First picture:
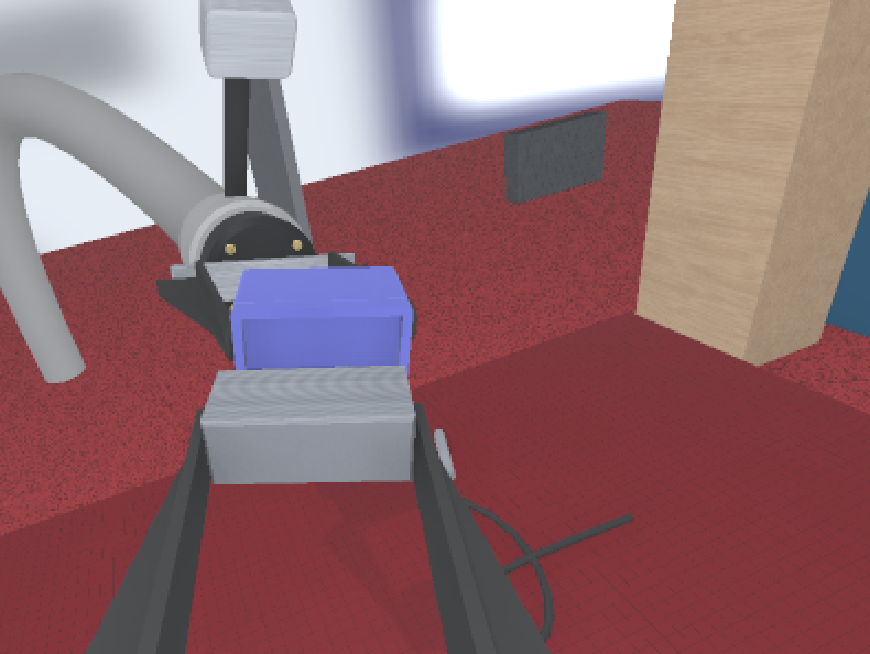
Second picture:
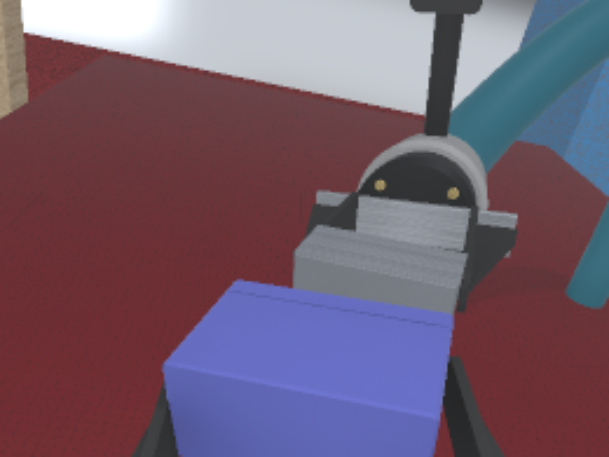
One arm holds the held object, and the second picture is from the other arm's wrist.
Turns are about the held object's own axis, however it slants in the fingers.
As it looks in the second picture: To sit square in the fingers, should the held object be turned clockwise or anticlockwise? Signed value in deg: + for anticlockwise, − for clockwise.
2
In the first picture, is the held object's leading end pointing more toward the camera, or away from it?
Away
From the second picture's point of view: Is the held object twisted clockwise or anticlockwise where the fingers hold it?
Clockwise
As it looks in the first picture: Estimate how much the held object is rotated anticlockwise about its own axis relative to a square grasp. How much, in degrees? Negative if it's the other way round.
2
